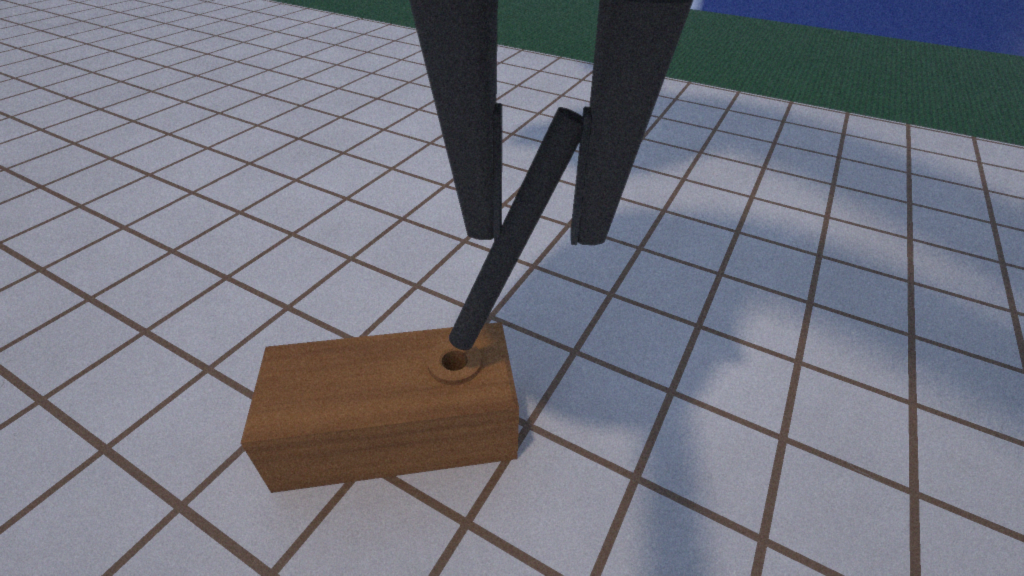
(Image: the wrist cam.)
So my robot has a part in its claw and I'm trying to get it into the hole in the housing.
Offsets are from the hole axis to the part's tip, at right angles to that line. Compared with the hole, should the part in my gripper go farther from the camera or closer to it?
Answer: It should go farther from the camera.

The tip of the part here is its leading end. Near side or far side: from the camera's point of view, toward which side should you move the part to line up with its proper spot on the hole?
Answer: Far side

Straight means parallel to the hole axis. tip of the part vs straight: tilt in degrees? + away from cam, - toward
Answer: -2°

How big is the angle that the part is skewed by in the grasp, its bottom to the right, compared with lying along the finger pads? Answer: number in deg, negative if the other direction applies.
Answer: -22

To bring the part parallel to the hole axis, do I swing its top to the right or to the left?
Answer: Left

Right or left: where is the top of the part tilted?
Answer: right

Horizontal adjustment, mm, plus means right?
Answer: -2 mm

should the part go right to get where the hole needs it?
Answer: no

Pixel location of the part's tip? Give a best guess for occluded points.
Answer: (461,340)

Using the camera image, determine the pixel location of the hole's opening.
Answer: (454,359)

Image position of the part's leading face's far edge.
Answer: (460,331)

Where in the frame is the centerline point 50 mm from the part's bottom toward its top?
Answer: (553,156)

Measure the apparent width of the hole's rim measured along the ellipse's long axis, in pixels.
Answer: 26 px

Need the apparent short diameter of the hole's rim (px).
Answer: 20 px

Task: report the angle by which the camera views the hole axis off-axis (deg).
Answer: 41 degrees

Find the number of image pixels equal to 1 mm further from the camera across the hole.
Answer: 3.0

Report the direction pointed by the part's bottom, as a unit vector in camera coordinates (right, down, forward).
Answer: [-0.39, 0.74, 0.55]

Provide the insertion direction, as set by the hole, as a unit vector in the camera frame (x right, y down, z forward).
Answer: [-0.01, 0.75, 0.67]

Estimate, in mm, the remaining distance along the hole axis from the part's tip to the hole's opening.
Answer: 9 mm

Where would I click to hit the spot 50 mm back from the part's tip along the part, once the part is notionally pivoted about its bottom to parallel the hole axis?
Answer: (445,144)

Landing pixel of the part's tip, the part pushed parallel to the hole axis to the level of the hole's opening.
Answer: (463,365)
